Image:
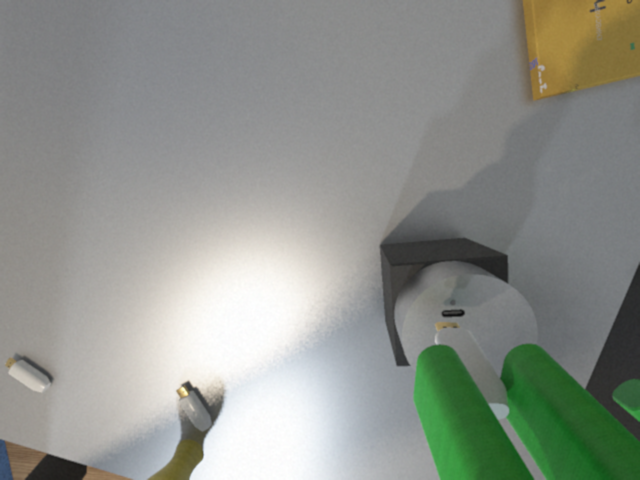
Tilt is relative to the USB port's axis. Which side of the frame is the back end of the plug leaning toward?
Right

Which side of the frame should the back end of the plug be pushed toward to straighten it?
Left

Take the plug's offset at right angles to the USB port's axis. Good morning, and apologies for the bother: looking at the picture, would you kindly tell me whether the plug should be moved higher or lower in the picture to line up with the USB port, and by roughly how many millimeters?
Higher, by 1.1 mm

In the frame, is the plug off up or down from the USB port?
down

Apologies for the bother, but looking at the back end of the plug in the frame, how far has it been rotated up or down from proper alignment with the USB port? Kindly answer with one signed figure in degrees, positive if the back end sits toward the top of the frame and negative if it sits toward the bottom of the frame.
-11.2°

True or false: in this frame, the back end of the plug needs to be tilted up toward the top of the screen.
True

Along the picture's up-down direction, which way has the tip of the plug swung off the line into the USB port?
Upward

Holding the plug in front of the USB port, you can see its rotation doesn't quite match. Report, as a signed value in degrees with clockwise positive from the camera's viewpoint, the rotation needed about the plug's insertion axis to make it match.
-5.6 degrees

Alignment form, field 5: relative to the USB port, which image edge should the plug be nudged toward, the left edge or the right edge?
Right edge
